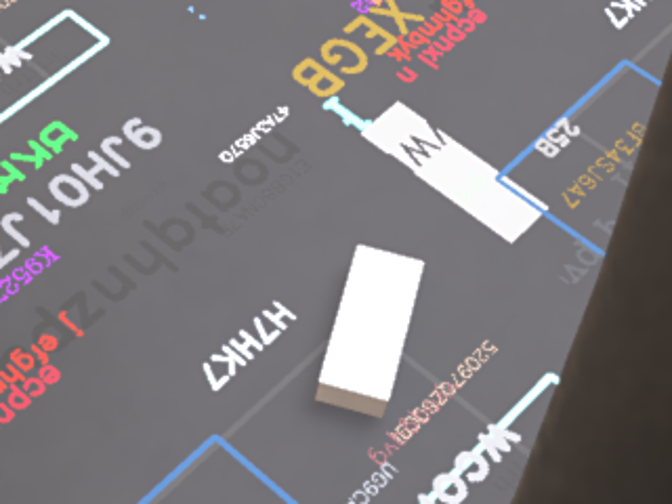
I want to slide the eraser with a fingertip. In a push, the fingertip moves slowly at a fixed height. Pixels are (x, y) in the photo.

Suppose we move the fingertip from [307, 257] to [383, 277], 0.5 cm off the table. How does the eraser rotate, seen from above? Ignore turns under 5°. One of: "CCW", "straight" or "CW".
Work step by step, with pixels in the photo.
In the photo, it goes mostly right.
The center of mass is at [369, 330].
The push's line passes above the center of mass.
Pushing right, above the center of mass, turns it clockwise.
Answer: CW
